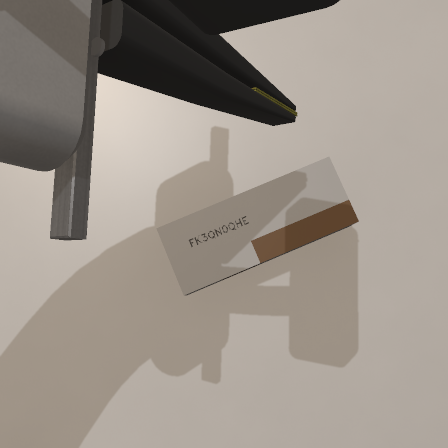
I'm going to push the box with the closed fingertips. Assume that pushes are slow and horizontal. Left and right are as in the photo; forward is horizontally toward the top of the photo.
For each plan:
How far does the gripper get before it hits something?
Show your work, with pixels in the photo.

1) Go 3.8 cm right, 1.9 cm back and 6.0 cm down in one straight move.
Path of the gripper's tip: [285, 116] to [341, 185]
Height above the table: 7.8 cm to 1.8 cm
After 6.0 cm, a finger hits the box at [323, 176].
Answer: About 6.0 cm
